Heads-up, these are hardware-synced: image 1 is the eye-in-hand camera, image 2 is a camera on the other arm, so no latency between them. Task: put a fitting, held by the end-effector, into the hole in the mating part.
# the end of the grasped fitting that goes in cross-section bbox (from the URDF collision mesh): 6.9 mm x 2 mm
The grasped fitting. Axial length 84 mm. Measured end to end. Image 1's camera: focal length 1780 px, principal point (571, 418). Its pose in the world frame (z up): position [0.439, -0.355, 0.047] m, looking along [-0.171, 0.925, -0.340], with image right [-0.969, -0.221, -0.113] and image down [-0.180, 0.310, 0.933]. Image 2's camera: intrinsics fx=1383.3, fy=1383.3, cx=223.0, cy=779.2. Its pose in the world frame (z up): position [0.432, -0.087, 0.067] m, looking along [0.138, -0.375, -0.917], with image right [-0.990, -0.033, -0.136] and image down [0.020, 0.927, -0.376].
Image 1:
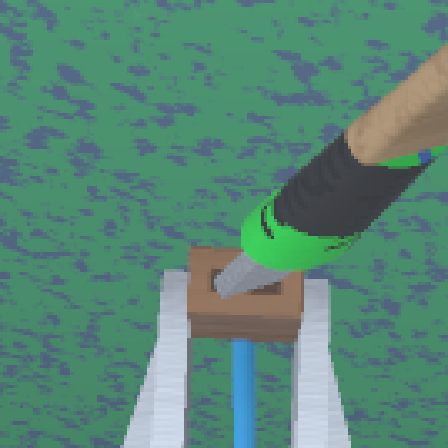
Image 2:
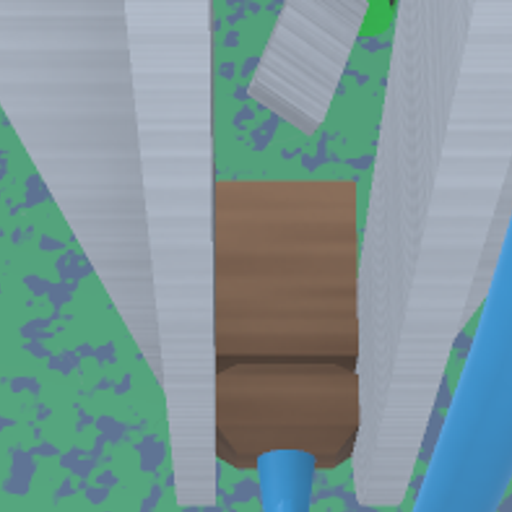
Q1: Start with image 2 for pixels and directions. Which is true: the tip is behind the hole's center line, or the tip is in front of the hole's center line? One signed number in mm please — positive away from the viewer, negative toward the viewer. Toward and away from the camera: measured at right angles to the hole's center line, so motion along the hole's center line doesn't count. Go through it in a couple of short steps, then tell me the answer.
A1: Tip at (283, 109), hole at (284, 200)
Gap along the axis ≈ 7.9 mm
Pushed straight in, it lands at (284, 192)
Its miss has a component of 8.2 px toward the viewer
Scale that way ≈ 6.41 px/mm
Offset = 8.2 / 6.41 = 1.3 mm
So: -1.3

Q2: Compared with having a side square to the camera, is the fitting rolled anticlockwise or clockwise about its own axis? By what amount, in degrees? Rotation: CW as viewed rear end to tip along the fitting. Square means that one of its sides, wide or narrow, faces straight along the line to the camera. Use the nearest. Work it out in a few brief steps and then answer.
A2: Across its tip, its midline runs from (250, 86) to (316, 131)
Square to the camera, that would run from (248, 91) to (319, 126)
So it's rolled about 11° anticlockwise
So: anticlockwise, 11°

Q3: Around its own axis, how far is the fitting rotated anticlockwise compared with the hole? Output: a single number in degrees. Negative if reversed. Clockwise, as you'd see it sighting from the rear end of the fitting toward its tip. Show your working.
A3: Across its tip, its midline runs from (250, 86) to (316, 131)
Matched to the hole, that would run from (246, 98) to (321, 119)
So it's rolled about 24° anticlockwise
So: 24

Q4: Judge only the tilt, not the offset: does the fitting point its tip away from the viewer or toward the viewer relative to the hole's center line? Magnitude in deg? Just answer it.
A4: toward, 13°

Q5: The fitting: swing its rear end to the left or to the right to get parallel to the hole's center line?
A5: left

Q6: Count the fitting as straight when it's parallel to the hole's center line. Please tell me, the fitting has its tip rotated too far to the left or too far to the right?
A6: Too far to the left.
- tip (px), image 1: (246, 281)
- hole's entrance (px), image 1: (246, 281)
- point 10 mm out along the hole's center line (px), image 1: (247, 265)
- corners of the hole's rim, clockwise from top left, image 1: (211, 267), (282, 271), (281, 294), (210, 290)
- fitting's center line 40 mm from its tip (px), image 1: (411, 125)
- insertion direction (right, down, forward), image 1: [-0.19, 0.08, 0.98]
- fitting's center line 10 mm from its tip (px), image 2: (316, 28)
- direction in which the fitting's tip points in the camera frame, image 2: [-0.31, 0.89, -0.33]
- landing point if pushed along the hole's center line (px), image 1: (245, 293)

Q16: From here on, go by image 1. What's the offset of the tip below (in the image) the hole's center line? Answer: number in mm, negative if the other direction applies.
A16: 1.3
